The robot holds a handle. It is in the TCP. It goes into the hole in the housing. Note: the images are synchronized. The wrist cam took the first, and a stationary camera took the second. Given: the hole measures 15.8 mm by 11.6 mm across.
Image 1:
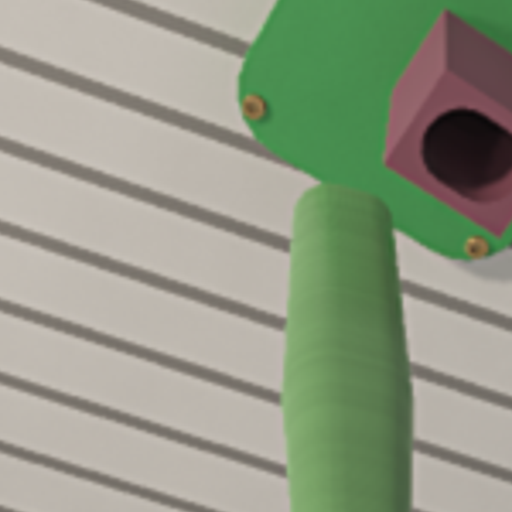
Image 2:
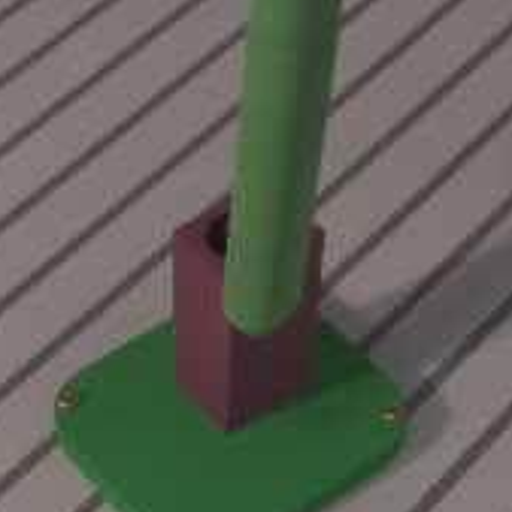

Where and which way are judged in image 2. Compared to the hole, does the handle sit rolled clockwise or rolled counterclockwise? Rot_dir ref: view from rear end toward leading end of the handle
Counterclockwise

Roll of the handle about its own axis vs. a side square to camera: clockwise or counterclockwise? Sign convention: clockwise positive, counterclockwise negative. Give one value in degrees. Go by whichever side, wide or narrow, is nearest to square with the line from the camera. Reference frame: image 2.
30.5

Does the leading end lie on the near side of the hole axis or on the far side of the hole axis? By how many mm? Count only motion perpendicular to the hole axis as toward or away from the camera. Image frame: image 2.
20.5 mm to the near side

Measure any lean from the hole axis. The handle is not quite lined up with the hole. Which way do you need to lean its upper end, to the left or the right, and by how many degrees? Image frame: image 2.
To the left, 2.6°

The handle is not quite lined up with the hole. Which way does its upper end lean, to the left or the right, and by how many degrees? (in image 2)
To the right, 2.6°

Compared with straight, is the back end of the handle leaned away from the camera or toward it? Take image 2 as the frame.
Away from the camera

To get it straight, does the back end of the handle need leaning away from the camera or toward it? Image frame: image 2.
Toward the camera
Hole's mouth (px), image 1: (473, 156)
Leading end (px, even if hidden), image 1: (342, 212)
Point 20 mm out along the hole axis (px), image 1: (476, 202)
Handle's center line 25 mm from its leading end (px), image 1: (344, 281)
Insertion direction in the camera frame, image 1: [0.04, -0.51, 0.86]
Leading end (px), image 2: (260, 318)
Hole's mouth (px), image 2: (248, 230)
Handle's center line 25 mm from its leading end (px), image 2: (273, 202)
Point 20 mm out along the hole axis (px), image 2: (252, 143)
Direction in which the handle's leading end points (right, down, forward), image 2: [-0.02, 0.63, 0.77]
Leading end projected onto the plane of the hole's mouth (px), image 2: (259, 320)
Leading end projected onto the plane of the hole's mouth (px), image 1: (343, 210)

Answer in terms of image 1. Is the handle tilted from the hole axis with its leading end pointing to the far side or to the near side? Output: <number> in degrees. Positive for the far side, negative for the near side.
-1.2

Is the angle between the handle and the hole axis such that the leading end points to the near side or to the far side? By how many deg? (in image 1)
1.2° to the near side
